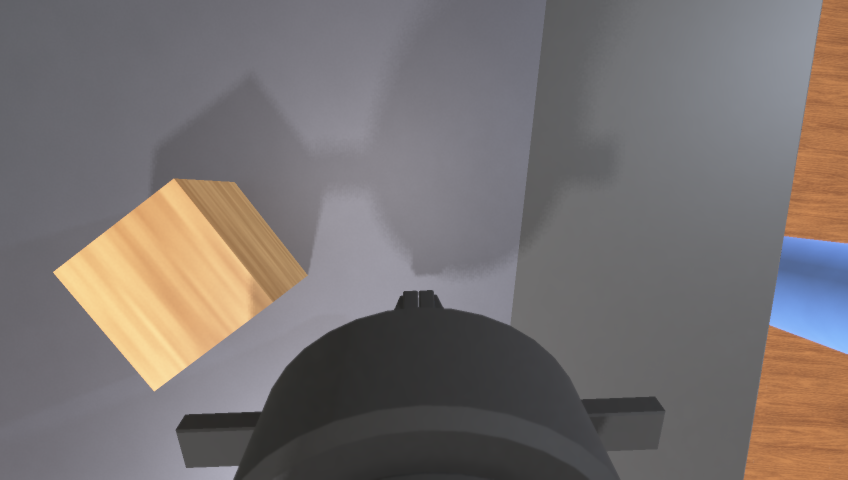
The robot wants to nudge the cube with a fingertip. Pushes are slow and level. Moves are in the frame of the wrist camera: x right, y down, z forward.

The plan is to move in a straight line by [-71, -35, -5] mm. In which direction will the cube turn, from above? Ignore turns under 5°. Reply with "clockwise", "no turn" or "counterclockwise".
counterclockwise

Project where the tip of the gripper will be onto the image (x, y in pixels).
[218, 209]

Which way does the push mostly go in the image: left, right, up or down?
left

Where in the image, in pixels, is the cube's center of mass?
[199, 274]

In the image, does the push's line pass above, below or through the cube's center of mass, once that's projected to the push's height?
Above it

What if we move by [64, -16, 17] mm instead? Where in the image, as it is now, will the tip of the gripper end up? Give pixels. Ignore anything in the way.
[580, 260]

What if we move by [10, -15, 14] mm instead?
[444, 262]

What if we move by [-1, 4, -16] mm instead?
[416, 324]
